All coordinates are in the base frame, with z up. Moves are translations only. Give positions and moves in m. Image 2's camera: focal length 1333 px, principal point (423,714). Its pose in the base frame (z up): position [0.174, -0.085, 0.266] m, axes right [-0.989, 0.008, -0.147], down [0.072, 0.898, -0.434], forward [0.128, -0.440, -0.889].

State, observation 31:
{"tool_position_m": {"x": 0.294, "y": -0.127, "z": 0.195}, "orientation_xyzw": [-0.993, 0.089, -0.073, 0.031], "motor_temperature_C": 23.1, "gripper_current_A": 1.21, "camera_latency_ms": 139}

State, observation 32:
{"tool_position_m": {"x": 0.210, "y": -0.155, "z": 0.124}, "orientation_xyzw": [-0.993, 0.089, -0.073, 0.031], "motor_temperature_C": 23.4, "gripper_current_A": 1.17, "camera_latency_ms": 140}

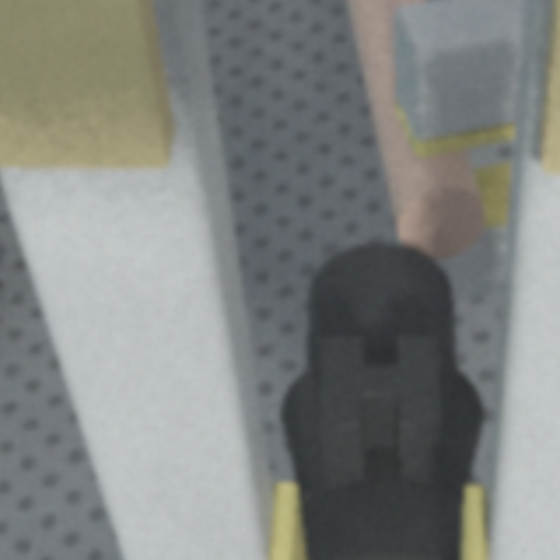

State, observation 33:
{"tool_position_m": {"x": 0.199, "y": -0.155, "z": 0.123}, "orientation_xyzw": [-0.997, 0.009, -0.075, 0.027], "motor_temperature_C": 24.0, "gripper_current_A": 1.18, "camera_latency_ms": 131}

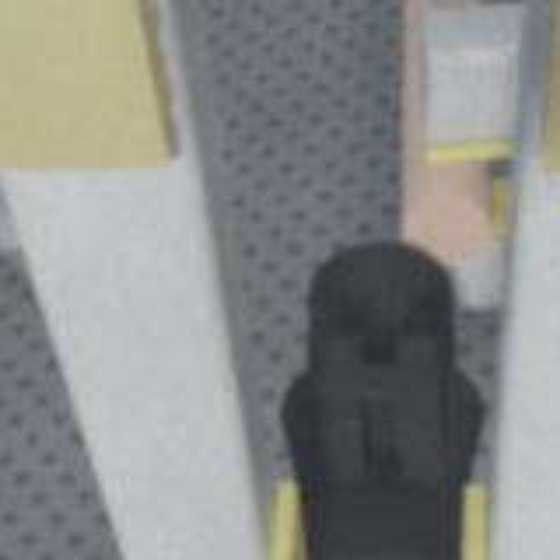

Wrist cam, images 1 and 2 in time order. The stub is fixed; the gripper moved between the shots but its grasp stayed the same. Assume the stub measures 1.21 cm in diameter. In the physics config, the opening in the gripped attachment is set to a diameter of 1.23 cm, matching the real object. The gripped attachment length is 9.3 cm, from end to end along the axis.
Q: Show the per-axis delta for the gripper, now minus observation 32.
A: {"x": -0.011, "y": 0.000, "z": -0.001}
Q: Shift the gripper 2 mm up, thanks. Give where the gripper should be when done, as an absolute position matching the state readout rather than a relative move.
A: {"x": 0.199, "y": -0.155, "z": 0.125}
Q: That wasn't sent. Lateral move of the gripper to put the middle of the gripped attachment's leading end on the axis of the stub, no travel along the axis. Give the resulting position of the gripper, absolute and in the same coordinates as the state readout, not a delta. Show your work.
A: Now at {"x": 0.199, "y": -0.155, "z": 0.123}
Move by {"x": -0.010, "y": 0.000, "z": 0.008}
x: 0.199 - 0.010 = 0.189
y: -0.155 + 0.000 = -0.155
z: 0.123 + 0.008 = 0.131
Final answer: {"x": 0.189, "y": -0.155, "z": 0.131}
